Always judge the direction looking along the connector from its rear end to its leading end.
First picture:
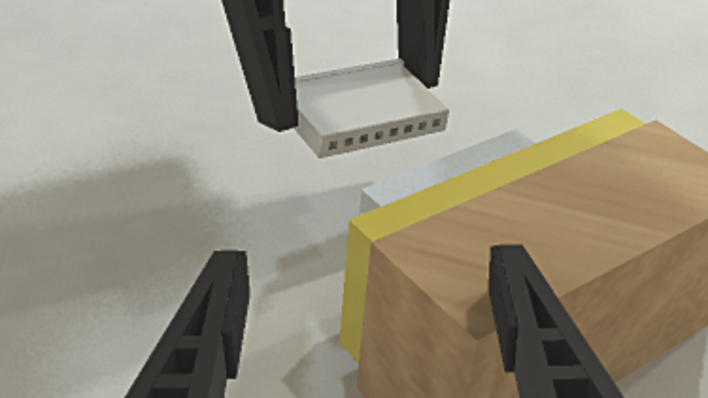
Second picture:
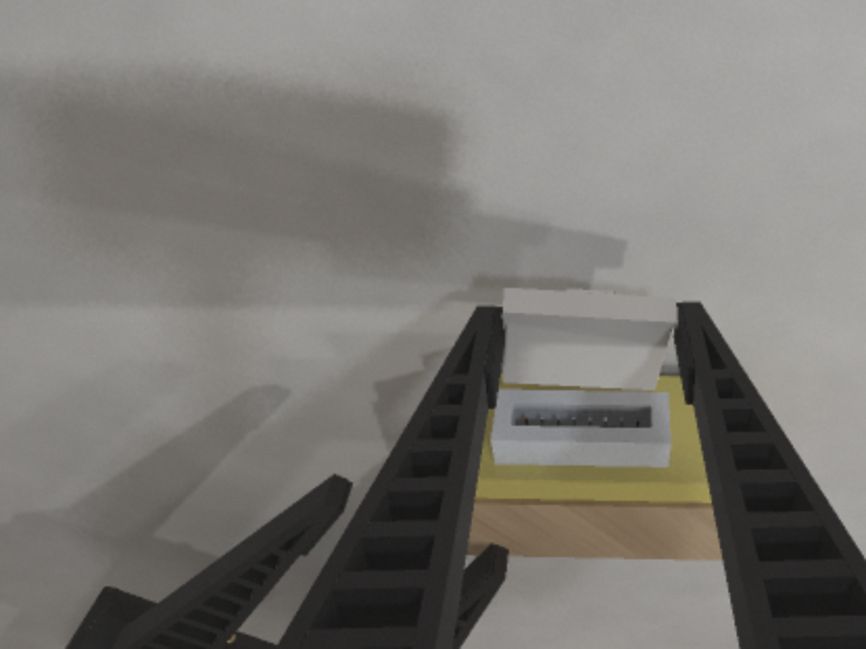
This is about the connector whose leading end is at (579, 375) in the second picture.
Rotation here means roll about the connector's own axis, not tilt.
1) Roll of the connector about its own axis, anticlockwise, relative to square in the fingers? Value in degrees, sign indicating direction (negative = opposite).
0

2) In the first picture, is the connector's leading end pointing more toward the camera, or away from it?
toward
